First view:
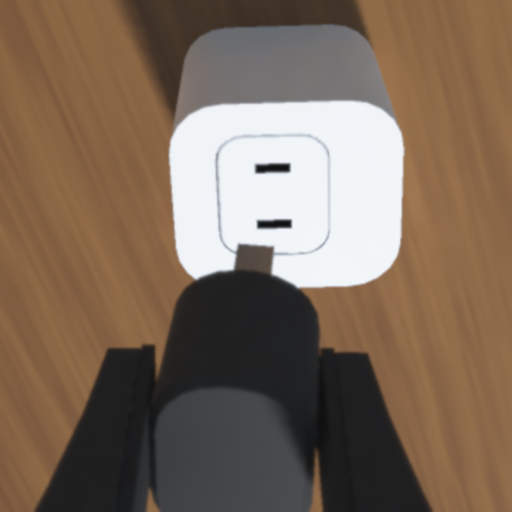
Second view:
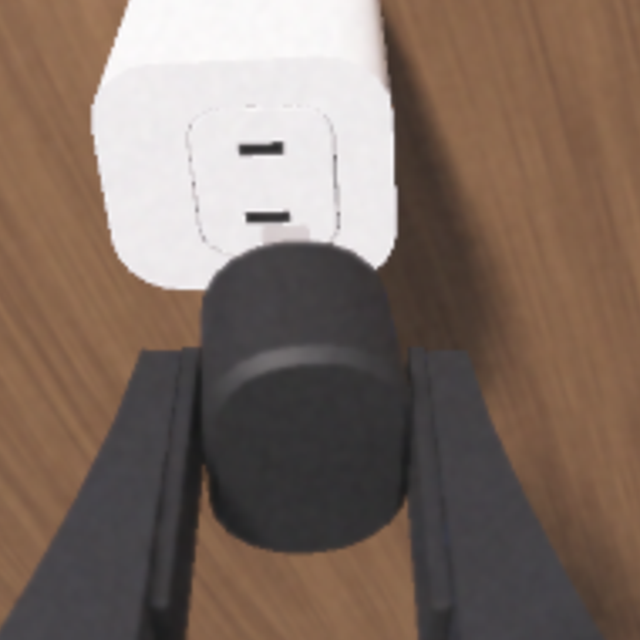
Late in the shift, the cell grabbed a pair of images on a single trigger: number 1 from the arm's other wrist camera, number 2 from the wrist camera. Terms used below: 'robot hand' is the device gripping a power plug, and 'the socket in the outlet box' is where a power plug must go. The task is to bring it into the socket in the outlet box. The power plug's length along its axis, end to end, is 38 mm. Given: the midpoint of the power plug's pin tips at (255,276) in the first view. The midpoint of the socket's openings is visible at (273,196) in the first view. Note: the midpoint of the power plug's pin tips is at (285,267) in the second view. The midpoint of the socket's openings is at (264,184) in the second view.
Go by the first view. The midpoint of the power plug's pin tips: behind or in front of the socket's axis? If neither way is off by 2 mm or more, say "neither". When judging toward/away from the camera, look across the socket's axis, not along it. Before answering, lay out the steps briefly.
The first view: tip at (255,276), socket at (273,196)
The second view: tip at (285,267), socket at (264,184)
Let g be the gap along the axis, d the offset away from the first view's camera, and s the offset to the right in the first view
s ≈ -3.8 mm
In the first view it looks 13.3 mm out along the axis: 0.54 g + 0.84 d + 0.02 s = 13.3
In the second view it looks 11.2 mm out along the axis: 0.56 g - 0.82 d + 0.11 s = 11.2
Solving: g = 22.7 mm, d = 1.3 mm
Final answer: neither

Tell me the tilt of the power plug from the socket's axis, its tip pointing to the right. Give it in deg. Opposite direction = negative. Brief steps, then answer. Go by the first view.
Tip at (255,276)
30 mm back along its center line: (236,420)
If it were straight, that would be at (256,412)
The difference has a component of 20.6 px to the left
At about 7.12 px/mm, that's 20.6 / 7.12 = 2.9 mm
Its tail end leans asin(2.9 / 30) = 6° that way, so its tip points to the right
Final answer: 6

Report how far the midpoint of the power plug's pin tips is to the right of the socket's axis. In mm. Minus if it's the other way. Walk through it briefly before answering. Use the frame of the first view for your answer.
Tip at (255,276), socket at (273,196)
Gap along the axis ≈ 22.8 mm
Pushed straight in, it lands at (254,203)
Its miss has a component of 19.1 px to the left
Scale that way ≈ 5.1 px/mm
Offset = 19.1 / 5.1 = 3.7 mm
Final answer: -3.7

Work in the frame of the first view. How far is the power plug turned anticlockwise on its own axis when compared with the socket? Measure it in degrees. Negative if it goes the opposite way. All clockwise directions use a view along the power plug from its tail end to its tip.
-3

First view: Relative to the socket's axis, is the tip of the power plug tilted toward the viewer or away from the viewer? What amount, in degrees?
toward, 3 deg

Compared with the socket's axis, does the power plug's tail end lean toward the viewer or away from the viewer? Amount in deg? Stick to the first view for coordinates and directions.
away, 3 deg
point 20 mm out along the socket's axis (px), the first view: (276,259)
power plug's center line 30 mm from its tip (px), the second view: (303,415)
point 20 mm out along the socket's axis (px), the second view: (259,264)
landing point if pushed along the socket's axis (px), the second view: (288,175)
